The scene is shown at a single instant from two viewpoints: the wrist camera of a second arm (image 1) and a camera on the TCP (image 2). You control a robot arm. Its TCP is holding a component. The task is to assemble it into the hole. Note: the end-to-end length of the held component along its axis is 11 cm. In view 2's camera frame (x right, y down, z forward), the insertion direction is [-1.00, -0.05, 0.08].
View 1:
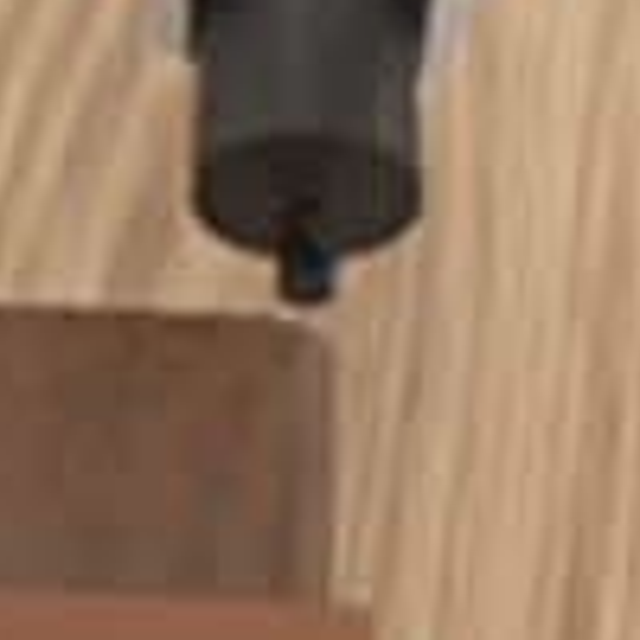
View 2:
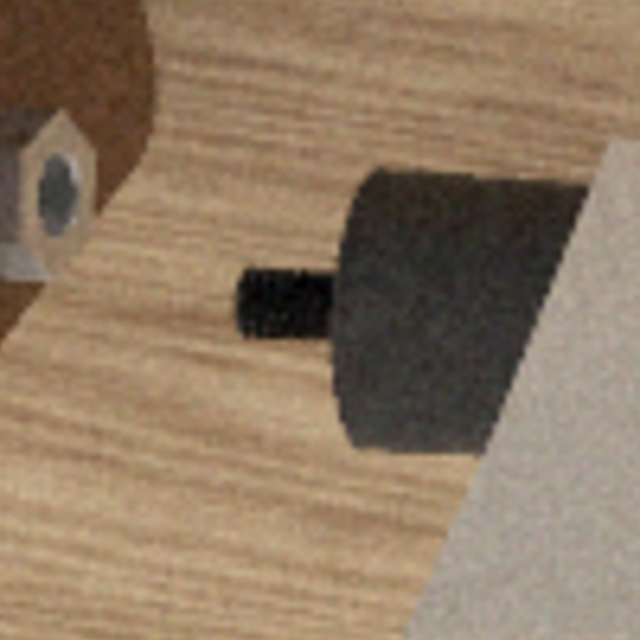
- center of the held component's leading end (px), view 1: (305, 294)
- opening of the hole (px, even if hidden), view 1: (205, 423)
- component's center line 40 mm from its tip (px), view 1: (307, 37)
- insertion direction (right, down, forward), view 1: [-0.06, 0.89, -0.44]
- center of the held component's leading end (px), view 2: (246, 302)
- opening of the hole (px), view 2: (59, 195)
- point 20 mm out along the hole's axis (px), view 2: (246, 205)
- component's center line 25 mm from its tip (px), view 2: (476, 314)
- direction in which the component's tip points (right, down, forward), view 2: [-1.00, -0.05, 0.08]
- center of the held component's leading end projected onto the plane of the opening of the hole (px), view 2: (80, 292)
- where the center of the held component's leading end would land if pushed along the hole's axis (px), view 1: (304, 425)
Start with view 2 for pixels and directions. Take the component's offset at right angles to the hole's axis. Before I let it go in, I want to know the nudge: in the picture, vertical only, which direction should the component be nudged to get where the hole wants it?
Up
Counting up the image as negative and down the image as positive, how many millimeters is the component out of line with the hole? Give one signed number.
+10 mm
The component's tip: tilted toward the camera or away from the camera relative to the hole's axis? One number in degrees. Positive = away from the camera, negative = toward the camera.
0
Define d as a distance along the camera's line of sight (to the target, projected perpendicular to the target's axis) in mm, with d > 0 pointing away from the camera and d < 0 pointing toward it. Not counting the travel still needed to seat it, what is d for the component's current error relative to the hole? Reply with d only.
6
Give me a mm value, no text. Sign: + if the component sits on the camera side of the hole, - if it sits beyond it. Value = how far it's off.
-6
